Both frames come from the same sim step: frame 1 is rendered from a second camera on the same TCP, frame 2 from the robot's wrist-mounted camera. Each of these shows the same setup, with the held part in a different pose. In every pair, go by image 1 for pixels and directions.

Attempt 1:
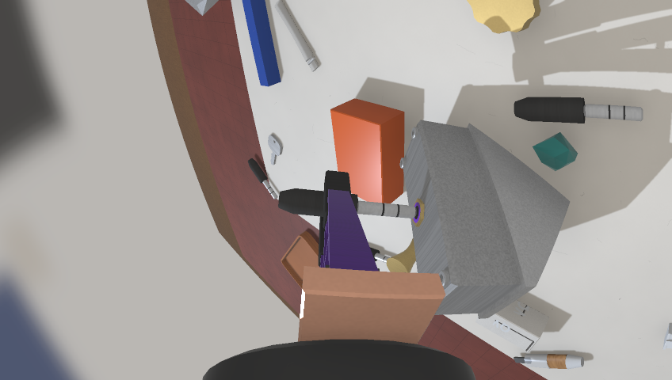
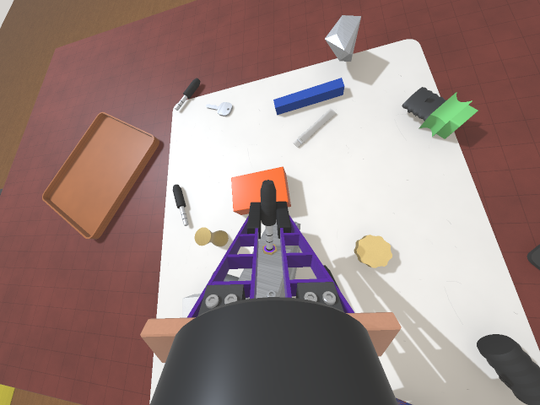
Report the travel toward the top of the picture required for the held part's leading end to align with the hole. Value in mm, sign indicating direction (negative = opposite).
0
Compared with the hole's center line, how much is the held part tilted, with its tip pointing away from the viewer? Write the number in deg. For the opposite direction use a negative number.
0
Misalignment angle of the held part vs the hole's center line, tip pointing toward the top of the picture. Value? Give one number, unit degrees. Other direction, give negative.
0

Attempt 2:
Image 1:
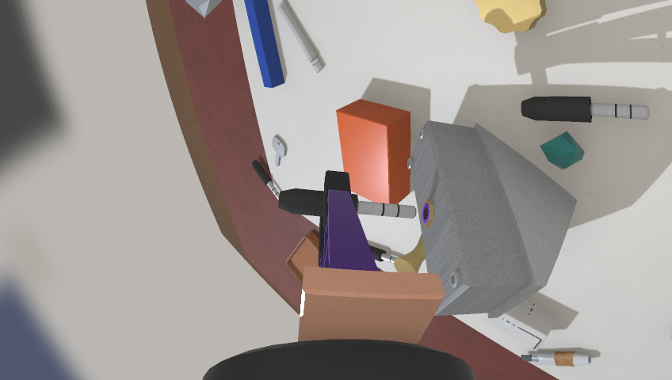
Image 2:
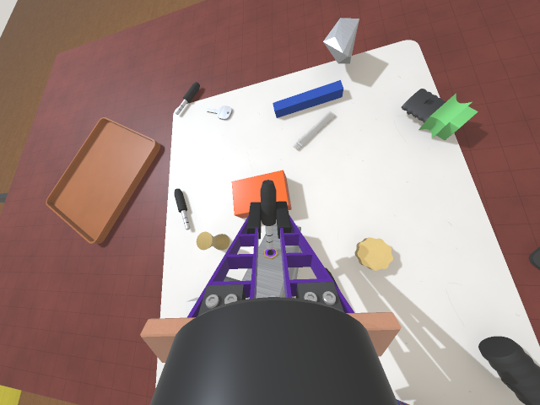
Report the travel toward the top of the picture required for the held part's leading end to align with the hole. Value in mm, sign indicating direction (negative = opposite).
0
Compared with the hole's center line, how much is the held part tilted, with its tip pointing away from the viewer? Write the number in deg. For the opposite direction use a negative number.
0
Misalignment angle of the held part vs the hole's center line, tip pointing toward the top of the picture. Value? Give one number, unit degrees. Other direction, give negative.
-1
